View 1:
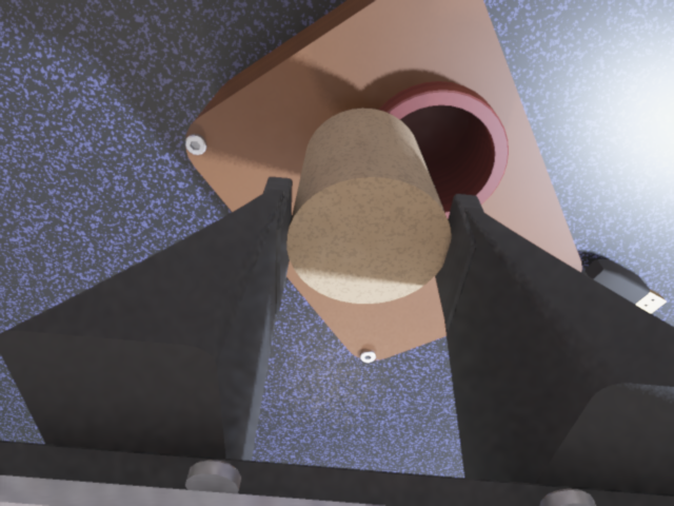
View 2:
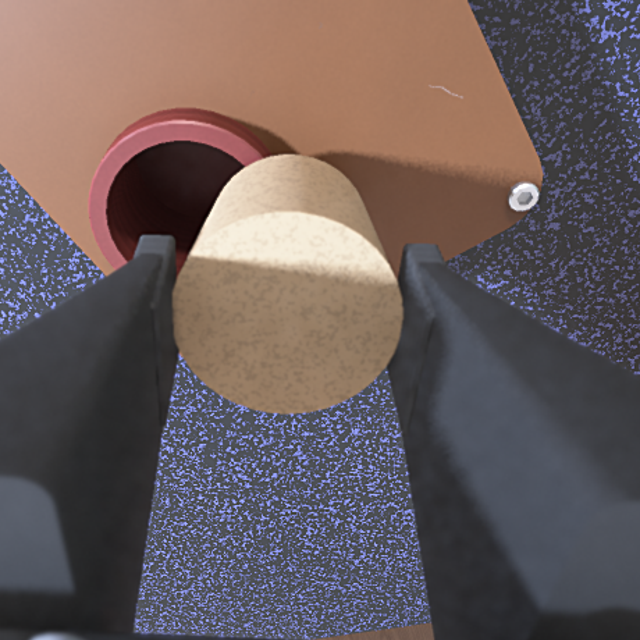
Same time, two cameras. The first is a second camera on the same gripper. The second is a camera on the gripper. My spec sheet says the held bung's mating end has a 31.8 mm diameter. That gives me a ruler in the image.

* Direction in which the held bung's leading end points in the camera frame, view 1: [0.00, -0.65, 0.76]
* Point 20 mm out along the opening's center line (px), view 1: (446, 200)
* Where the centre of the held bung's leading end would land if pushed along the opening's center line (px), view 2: (288, 223)
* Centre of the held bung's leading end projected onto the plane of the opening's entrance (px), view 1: (361, 157)
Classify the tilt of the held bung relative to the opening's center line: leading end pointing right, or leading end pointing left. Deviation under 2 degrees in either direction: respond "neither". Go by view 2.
Right
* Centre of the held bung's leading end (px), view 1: (361, 162)
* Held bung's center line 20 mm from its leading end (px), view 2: (286, 278)
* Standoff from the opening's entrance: 3.8 mm
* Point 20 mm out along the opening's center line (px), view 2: (175, 272)
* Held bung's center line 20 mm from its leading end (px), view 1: (365, 206)
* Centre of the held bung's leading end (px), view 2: (288, 232)
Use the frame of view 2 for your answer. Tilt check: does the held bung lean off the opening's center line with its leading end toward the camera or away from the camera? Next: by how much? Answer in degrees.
5 degrees away
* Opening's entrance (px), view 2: (187, 220)
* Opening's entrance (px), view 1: (434, 164)
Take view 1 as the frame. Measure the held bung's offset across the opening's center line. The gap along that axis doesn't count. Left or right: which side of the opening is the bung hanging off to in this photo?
left
